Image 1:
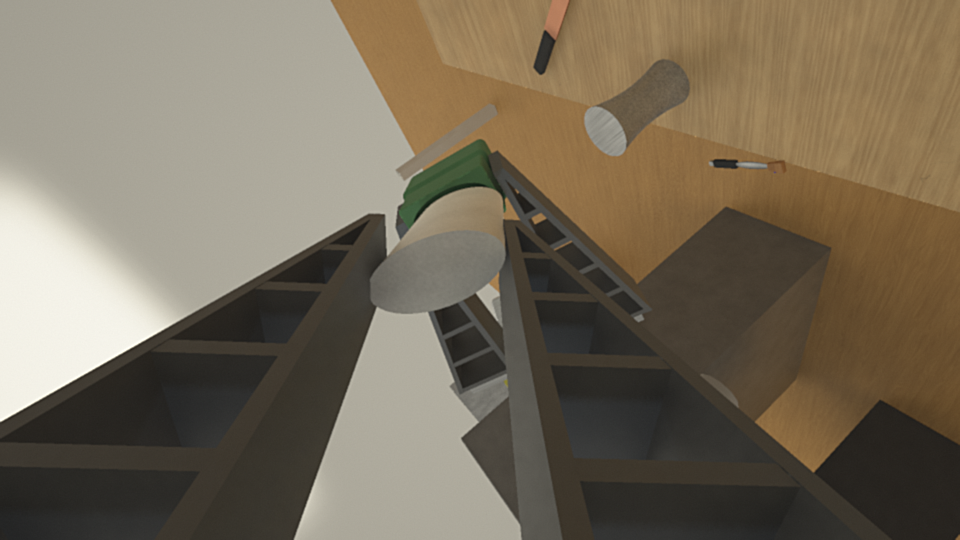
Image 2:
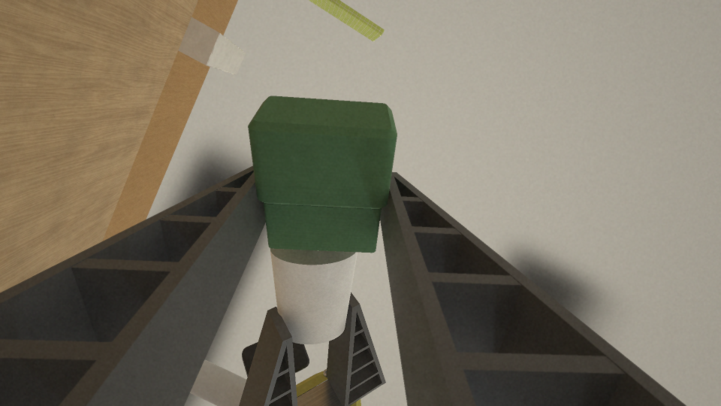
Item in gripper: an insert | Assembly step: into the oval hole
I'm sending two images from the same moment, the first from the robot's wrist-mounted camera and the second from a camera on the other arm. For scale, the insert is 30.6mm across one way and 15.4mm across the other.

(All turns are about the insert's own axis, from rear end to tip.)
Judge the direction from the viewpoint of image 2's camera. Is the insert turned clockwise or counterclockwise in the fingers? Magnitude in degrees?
Clockwise, 25°
